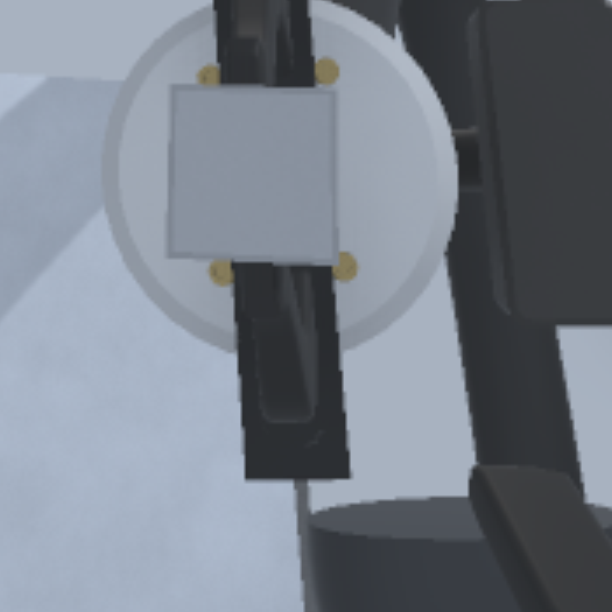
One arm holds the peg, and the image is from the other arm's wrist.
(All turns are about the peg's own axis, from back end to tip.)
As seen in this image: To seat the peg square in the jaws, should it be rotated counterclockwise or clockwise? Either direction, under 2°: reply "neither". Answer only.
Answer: counterclockwise
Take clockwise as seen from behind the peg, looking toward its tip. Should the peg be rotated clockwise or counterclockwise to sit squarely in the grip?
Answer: clockwise
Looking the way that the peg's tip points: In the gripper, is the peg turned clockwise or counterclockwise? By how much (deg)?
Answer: counterclockwise, 5°
